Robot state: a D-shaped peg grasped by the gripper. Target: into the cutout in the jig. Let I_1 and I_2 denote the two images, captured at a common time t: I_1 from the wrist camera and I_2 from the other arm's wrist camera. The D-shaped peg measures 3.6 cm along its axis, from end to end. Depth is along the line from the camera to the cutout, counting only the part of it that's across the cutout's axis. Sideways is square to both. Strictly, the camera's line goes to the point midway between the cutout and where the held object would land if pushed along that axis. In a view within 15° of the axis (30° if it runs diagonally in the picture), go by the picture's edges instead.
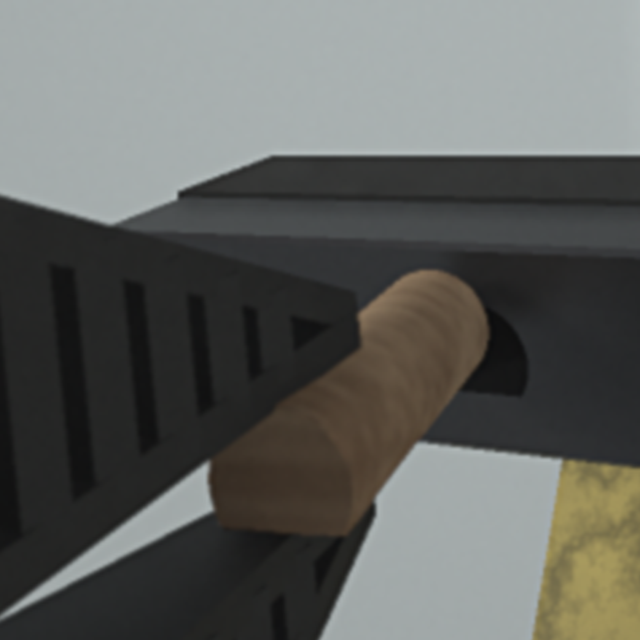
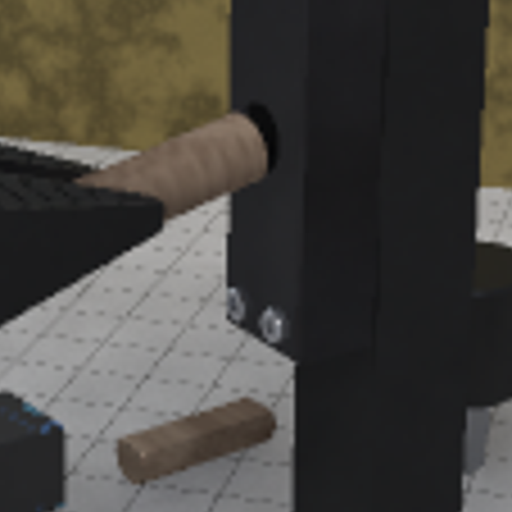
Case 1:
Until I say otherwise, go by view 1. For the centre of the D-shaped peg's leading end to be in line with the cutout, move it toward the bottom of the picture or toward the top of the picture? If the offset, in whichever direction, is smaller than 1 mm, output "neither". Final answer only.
Down
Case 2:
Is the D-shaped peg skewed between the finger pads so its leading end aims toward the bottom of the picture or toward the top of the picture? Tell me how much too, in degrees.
Down, 3°
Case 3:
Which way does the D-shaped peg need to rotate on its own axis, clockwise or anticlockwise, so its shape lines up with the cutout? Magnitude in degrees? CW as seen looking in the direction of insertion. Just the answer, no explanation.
0°
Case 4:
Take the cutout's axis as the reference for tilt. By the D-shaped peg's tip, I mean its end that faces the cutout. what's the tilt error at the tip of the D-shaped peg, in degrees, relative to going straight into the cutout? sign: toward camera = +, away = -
-11°
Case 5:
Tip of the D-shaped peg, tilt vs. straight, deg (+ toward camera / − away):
-11°
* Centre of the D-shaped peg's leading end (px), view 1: (433, 326)
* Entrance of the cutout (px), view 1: (476, 360)
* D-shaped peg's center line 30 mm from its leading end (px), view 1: (311, 454)
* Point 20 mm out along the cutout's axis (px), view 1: (376, 447)
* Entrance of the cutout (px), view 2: (259, 137)
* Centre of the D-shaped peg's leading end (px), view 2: (246, 146)
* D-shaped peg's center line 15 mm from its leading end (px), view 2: (170, 179)
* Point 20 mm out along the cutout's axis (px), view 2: (154, 157)
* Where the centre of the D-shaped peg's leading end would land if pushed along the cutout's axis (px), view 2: (278, 140)
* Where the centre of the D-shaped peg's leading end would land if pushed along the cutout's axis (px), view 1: (461, 305)
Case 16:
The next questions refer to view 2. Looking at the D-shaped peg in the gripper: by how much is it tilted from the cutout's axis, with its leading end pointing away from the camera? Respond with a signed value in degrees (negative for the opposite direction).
-1
